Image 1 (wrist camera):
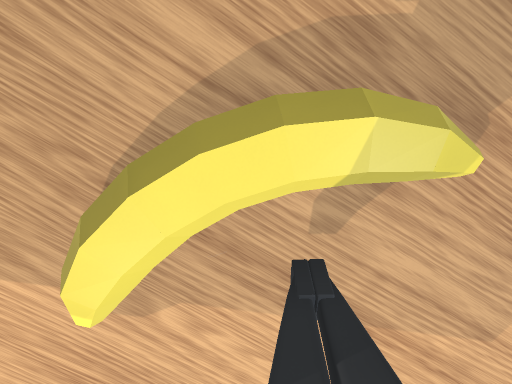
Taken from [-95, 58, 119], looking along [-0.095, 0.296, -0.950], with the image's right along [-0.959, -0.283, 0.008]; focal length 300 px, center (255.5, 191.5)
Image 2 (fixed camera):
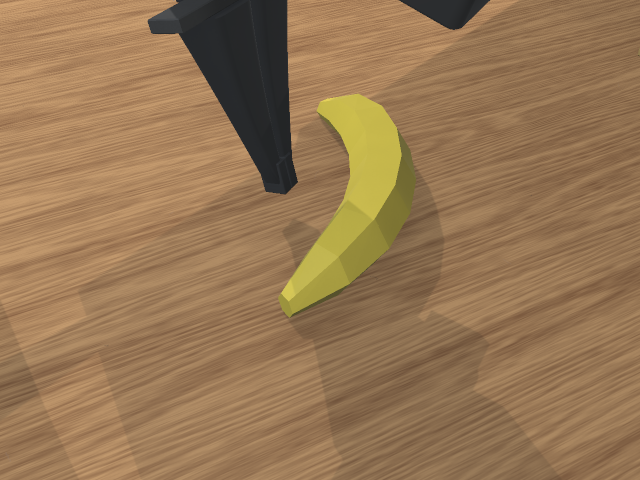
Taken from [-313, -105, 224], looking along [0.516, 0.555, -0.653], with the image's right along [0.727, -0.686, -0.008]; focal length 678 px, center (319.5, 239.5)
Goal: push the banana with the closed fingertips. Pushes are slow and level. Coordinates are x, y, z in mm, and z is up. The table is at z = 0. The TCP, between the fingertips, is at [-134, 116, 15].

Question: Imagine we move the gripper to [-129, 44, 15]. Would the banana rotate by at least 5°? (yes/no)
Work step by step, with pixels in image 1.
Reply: The push goes from [306, 270] to [367, 80].
In image 1, it goes mostly up.
The center of mass is at [229, 190].
The push's line passes right of the center of mass.
Pushing up, right of the center of mass, turns it counterclockwise.
Answer: yes
